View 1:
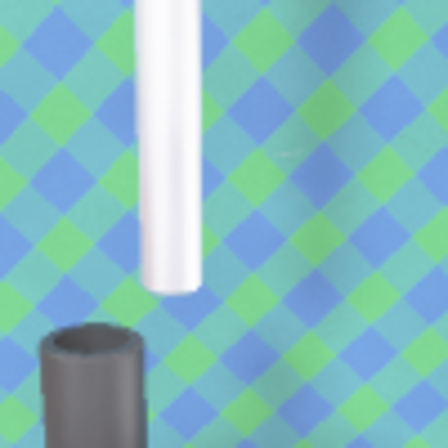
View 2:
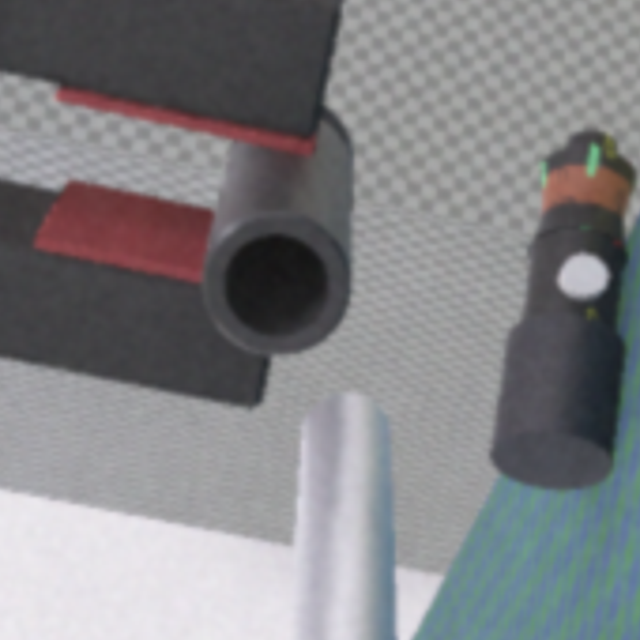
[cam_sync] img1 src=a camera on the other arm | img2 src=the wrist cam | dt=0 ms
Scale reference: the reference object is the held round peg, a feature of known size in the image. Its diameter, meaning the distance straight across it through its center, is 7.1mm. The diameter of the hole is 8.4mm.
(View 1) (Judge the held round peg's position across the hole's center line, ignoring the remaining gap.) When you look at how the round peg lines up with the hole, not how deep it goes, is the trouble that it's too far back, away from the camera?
Yes
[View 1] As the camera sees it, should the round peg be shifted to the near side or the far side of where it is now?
the near side
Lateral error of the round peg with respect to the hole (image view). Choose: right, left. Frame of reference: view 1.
Right
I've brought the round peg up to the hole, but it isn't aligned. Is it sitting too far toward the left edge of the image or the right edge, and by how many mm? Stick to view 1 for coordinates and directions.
The right edge, 9.3 mm
